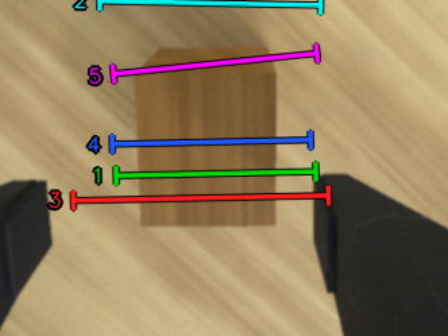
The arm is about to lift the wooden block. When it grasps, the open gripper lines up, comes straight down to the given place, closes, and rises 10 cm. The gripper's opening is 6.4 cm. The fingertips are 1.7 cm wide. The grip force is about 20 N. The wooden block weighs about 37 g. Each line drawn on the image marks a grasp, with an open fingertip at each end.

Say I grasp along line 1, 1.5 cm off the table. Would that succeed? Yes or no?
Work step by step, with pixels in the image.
Open fingertips: (116, 175) and (315, 171)
Way in: clear.
The fingers overlap it by 2.5 cm from their tips.
Width at the pads: 3.6 cm
Once gripped, the pads press on it head-on.
Weight: about 37 g
Center of mass: (211, 127), 1.8 cm horizontally from the middle of where it's gripped
The pads can hold that.
Answer: Yes
